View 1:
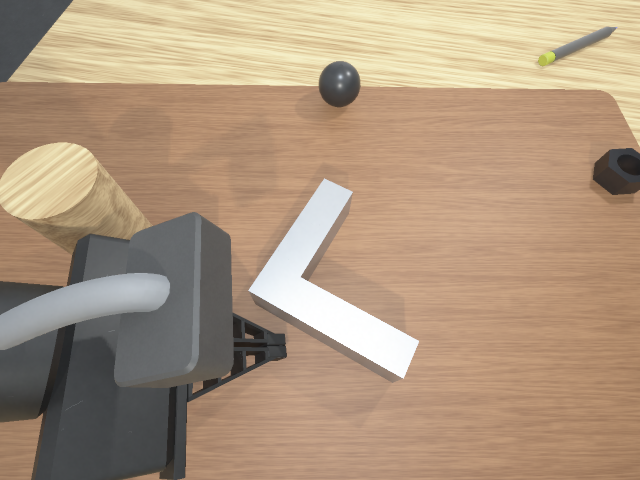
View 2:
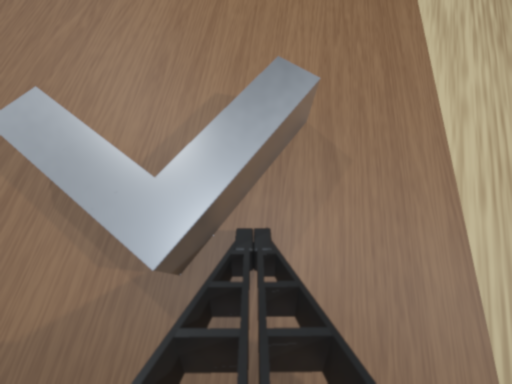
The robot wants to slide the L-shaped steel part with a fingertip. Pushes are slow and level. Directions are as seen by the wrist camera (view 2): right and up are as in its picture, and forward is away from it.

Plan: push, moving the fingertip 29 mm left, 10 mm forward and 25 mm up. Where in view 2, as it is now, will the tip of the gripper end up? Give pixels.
(200, 189)

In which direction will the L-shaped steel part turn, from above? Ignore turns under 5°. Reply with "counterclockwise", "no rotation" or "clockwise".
no rotation
